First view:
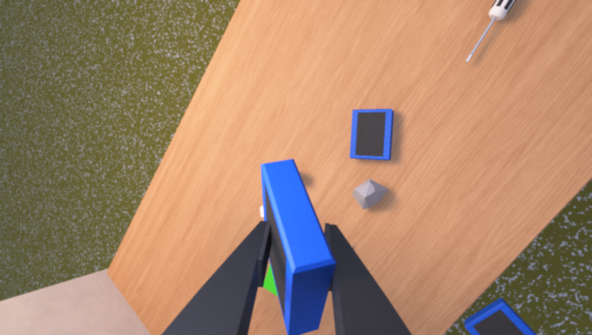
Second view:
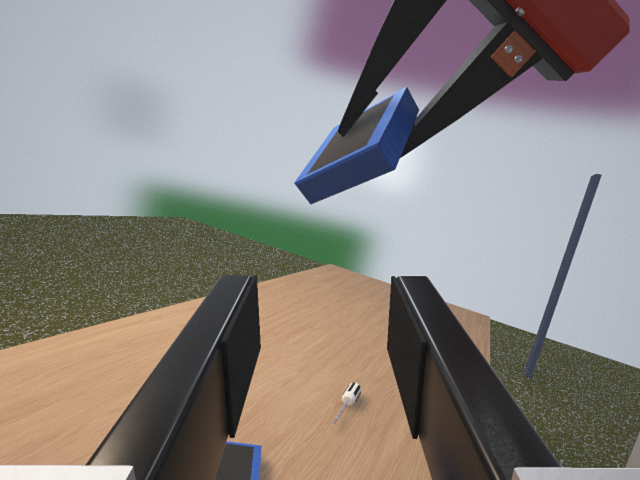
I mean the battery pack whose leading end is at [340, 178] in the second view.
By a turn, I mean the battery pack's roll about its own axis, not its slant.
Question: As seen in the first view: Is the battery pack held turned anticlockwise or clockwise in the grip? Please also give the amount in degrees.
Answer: 19° anticlockwise

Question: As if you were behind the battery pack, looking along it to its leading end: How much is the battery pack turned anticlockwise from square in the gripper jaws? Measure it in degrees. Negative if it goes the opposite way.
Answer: 19

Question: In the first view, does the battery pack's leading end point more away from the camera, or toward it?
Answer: Away

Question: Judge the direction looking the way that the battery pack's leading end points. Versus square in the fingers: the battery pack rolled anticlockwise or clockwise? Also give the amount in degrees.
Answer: 19° anticlockwise
